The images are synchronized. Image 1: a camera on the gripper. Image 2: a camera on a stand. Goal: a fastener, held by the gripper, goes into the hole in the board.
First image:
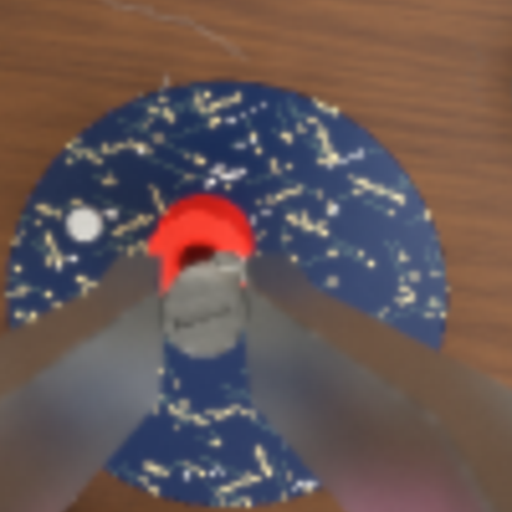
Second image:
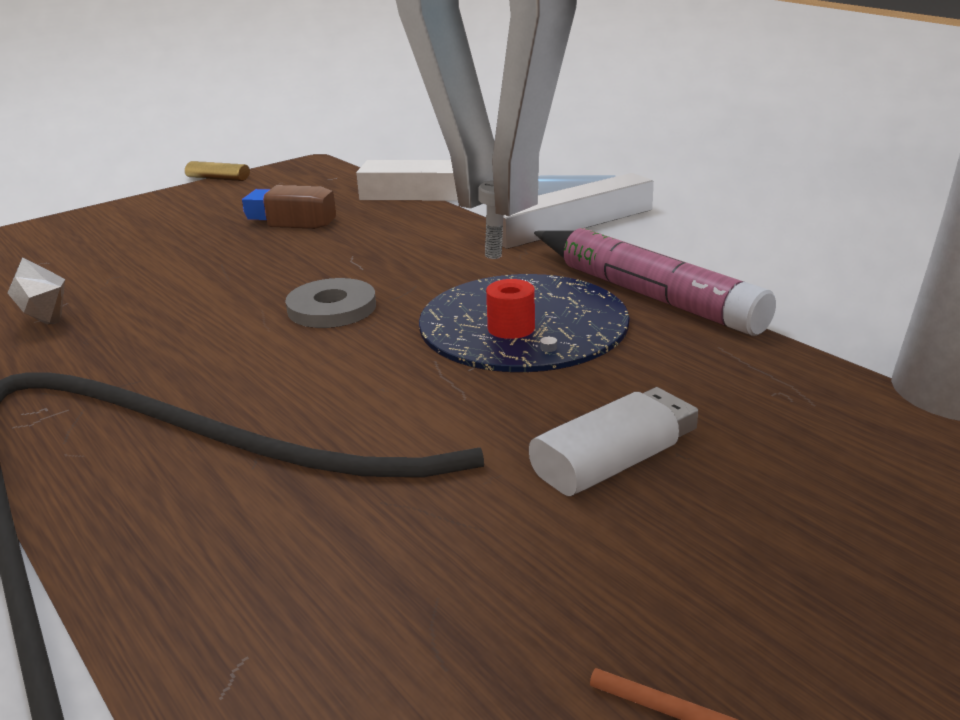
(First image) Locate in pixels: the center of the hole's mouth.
(198, 265)
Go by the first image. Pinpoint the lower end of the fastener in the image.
(228, 268)
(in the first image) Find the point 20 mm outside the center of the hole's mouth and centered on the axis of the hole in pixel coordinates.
(189, 299)
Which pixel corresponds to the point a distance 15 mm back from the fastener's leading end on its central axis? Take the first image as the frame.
(213, 294)
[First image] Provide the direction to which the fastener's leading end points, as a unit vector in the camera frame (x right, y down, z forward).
[0.16, -0.19, 0.97]
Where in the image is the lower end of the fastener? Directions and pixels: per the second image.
(493, 255)
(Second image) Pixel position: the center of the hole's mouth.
(510, 288)
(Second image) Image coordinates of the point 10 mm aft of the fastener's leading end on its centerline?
(494, 228)
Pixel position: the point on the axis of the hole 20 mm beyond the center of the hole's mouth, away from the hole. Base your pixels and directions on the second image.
(508, 234)
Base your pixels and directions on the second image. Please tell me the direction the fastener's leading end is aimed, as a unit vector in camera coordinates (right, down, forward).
[-0.02, 0.84, 0.54]
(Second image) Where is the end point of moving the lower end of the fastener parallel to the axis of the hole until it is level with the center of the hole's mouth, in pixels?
(494, 286)
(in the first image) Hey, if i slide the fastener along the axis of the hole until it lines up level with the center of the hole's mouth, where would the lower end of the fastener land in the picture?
(231, 250)
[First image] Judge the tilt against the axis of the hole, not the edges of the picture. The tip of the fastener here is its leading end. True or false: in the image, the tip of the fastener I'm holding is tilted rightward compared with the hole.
True
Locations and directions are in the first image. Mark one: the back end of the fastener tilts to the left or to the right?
left
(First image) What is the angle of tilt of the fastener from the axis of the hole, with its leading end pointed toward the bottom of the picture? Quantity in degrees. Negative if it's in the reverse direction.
0
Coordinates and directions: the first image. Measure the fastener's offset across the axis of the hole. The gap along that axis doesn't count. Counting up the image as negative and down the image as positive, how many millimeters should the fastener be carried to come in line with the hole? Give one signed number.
+3 mm
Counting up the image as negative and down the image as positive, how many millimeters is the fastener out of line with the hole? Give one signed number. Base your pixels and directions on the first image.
-3 mm
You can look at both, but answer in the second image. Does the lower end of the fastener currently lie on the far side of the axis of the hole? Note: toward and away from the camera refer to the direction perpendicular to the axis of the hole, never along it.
Yes
